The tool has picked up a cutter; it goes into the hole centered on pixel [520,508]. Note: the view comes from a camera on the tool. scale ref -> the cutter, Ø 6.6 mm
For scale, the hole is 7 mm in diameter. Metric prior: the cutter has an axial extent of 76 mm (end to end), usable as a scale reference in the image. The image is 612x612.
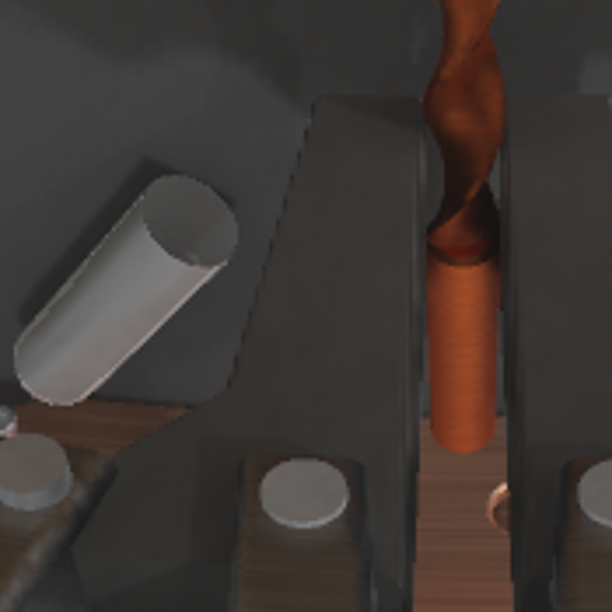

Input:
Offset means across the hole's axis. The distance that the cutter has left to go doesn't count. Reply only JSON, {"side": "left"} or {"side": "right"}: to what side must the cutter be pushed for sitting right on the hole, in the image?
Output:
{"side": "right"}
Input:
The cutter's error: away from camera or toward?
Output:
Toward the camera.
